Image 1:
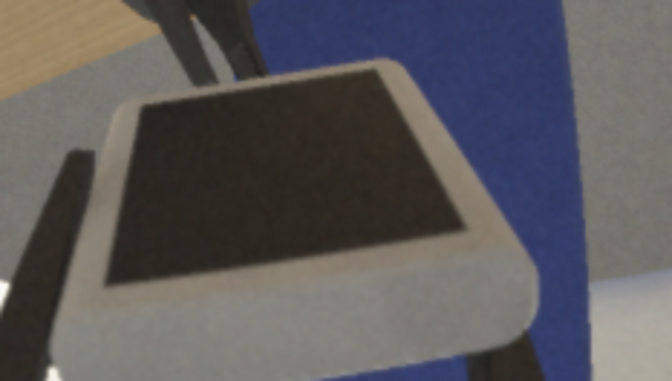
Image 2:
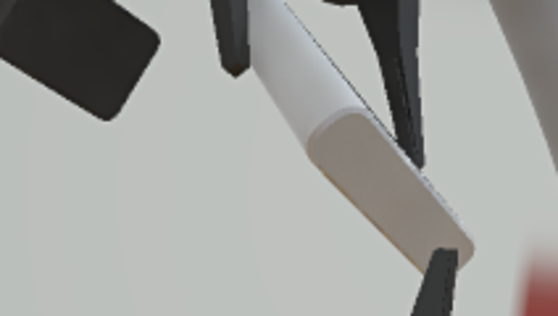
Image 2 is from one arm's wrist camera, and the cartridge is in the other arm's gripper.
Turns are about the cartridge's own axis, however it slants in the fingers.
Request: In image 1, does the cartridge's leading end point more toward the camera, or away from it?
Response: Away
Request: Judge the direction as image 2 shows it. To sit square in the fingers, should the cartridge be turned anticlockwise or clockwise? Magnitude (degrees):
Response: Anticlockwise, 15°
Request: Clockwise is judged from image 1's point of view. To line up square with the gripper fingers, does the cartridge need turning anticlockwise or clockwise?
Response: Clockwise
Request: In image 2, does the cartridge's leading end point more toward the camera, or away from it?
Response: Toward
